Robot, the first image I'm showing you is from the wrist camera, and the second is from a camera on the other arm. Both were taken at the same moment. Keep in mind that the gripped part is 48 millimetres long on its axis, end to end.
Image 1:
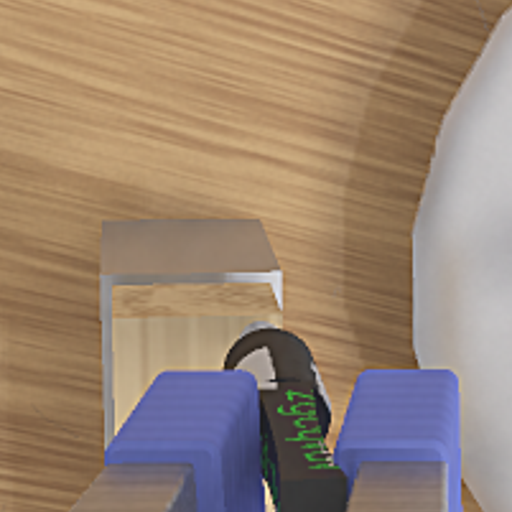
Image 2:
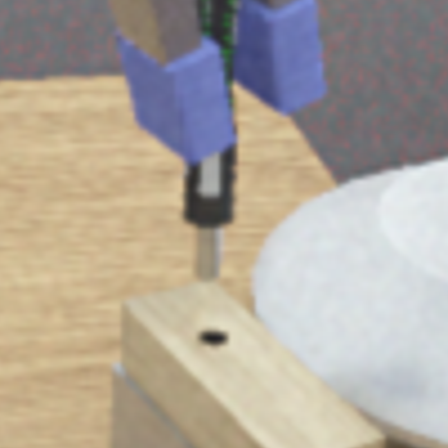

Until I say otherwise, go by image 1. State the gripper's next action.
Move the gripped part 9 mm left and 12 mm farther from the camera. Then push it straight in.
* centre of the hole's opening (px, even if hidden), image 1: [194, 461]
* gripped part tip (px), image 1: [260, 341]
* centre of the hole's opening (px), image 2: [213, 337]
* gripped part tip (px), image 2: [206, 275]
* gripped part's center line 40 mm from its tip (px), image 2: [213, 30]
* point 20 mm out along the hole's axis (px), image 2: [220, 221]
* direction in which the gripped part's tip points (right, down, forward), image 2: [-0.05, 0.78, 0.63]
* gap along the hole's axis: 2 mm
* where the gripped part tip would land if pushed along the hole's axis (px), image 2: [206, 287]
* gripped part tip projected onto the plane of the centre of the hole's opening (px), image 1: [258, 334]
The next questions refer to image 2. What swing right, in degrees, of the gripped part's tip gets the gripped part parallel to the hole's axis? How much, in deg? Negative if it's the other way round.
-1
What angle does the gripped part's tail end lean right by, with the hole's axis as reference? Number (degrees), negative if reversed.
-1
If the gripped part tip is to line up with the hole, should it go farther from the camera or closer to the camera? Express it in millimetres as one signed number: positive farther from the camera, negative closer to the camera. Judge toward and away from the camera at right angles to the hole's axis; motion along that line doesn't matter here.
-15
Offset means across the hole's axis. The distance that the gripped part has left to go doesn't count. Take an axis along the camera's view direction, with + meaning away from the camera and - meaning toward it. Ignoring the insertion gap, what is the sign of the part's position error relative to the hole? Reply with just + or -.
+
